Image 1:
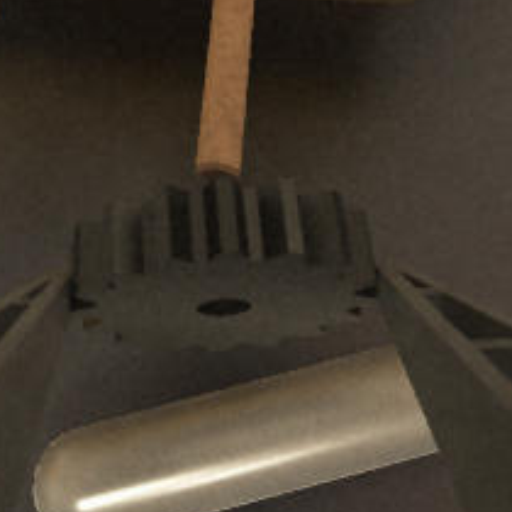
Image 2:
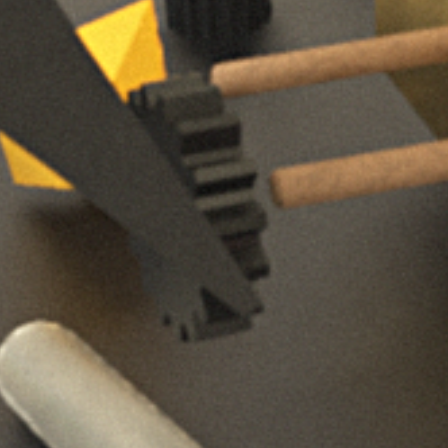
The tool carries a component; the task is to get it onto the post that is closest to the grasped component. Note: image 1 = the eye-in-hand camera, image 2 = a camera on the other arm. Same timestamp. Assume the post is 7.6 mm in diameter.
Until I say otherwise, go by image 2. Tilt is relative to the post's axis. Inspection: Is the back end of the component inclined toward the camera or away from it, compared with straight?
The back end is inclined 10.8° toward the camera.

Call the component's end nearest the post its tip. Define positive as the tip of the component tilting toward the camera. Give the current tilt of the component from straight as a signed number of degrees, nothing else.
-10.8

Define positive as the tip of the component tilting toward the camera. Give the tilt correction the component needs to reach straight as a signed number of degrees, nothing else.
10.8

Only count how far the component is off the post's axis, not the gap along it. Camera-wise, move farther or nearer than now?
Farther
